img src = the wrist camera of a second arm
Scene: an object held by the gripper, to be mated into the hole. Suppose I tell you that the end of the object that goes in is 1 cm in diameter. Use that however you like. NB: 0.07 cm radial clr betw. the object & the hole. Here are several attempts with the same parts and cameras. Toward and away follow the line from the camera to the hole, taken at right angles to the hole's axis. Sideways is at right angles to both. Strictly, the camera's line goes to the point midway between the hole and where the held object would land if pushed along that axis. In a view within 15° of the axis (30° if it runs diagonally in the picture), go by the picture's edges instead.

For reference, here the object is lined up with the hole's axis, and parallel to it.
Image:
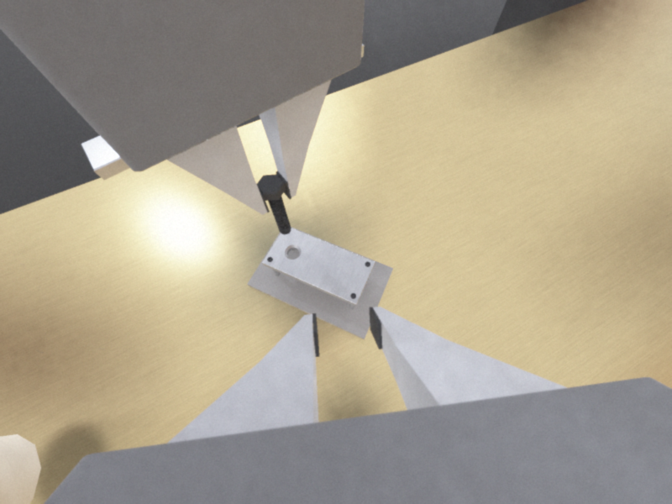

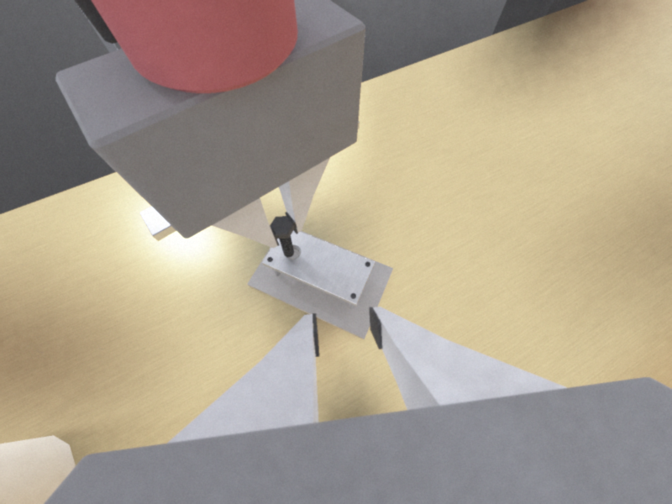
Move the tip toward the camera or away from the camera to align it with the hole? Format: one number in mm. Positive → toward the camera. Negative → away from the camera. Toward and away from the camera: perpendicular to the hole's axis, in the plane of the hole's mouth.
-0.5
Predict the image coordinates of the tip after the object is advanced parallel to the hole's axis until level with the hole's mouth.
(289, 253)

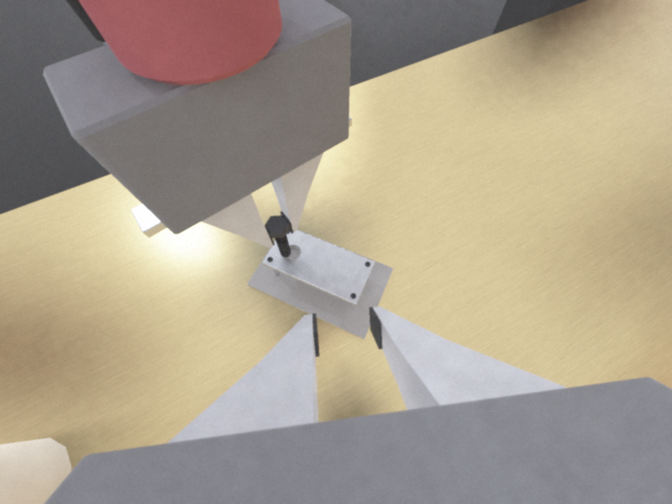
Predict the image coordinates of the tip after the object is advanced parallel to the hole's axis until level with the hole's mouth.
(286, 254)
